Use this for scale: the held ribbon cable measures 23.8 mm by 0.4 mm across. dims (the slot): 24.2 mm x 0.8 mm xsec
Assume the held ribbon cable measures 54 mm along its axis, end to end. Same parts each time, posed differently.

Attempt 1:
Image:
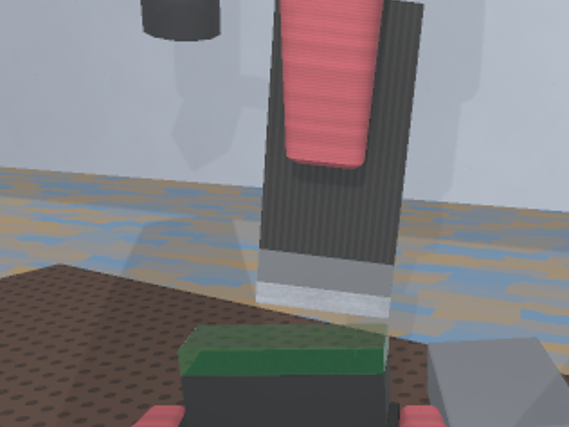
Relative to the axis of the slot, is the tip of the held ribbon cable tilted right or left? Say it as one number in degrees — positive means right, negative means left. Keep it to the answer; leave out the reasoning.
-8
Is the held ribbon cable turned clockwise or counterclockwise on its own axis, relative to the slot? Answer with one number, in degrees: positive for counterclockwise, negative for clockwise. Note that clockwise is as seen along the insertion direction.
0

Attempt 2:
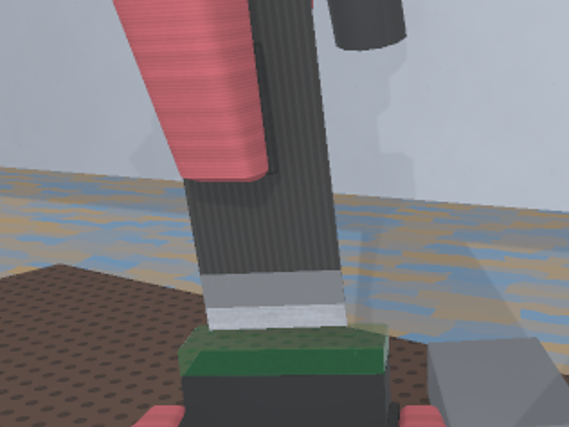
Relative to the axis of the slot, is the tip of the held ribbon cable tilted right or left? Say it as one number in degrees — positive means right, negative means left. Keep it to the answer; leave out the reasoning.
3
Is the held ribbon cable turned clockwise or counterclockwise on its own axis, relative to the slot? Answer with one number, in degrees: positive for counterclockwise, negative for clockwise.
-3

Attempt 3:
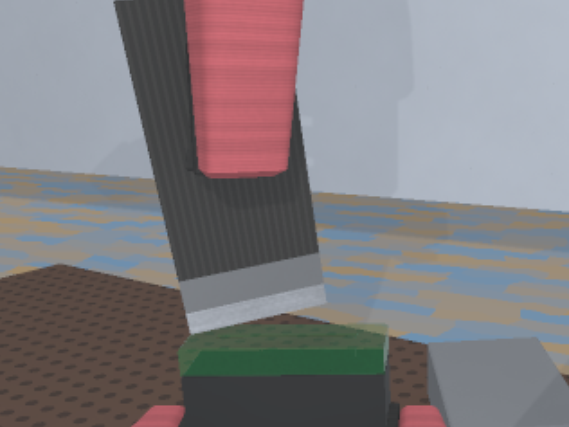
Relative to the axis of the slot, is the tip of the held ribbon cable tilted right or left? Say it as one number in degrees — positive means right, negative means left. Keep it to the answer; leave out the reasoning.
5
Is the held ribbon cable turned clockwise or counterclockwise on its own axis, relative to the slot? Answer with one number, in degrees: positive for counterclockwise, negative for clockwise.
22

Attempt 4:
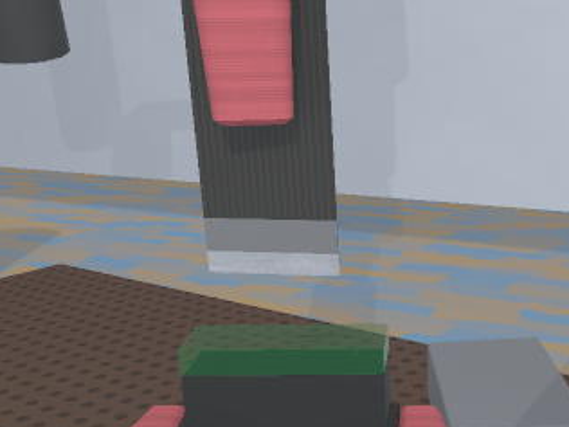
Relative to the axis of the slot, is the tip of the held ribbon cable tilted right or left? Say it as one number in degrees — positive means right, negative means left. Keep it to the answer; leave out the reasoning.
0
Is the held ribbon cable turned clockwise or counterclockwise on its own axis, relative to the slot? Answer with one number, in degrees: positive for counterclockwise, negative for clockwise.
-7

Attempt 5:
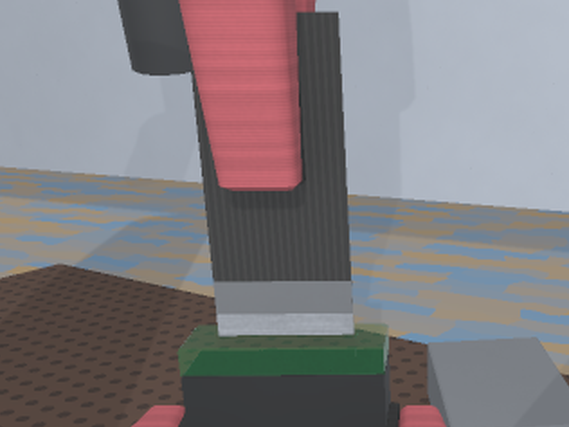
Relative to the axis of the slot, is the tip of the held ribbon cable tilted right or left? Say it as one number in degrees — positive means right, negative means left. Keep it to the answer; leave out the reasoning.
0
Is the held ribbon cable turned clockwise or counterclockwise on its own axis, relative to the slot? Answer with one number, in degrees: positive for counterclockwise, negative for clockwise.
0

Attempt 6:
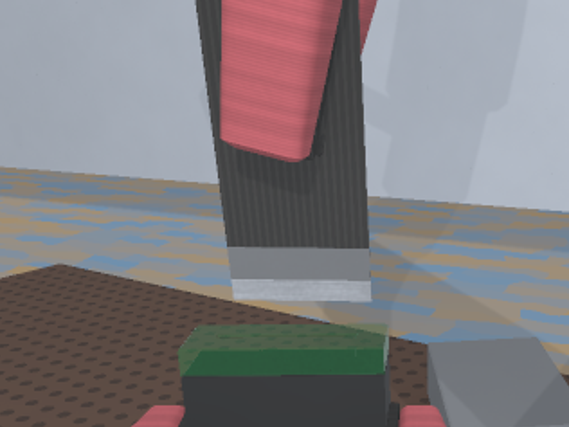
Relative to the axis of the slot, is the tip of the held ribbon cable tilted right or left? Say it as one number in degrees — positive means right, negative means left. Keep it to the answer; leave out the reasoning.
1
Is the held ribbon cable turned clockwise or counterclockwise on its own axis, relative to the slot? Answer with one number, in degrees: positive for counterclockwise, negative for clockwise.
-1

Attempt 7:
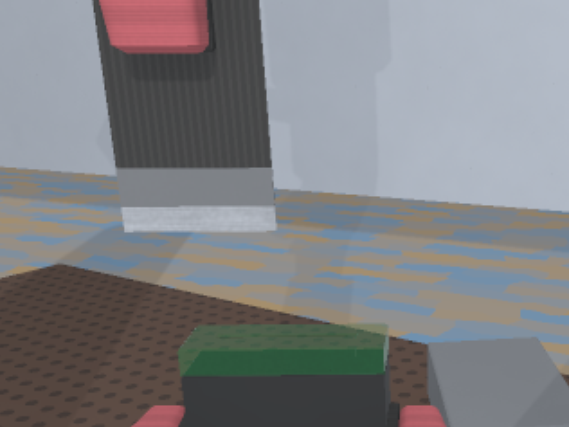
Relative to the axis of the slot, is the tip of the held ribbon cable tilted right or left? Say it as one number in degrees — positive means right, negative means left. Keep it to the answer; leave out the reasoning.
0
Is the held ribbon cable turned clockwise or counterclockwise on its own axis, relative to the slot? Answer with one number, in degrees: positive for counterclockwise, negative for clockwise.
0

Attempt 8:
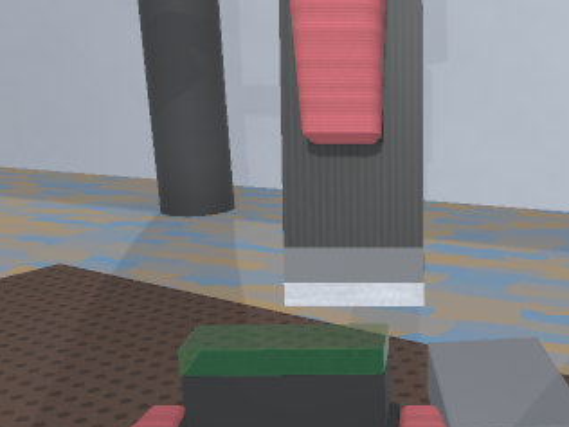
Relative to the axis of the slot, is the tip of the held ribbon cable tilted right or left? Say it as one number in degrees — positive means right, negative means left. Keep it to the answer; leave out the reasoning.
-3
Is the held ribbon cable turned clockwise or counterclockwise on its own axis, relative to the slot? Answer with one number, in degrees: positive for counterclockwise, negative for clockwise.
0
